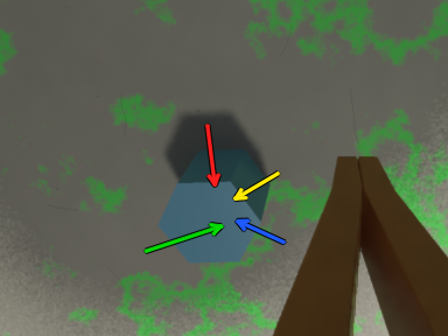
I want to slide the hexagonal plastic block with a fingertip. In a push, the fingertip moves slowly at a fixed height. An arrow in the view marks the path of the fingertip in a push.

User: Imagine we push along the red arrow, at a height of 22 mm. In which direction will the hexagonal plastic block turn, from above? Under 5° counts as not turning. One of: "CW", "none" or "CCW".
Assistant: none
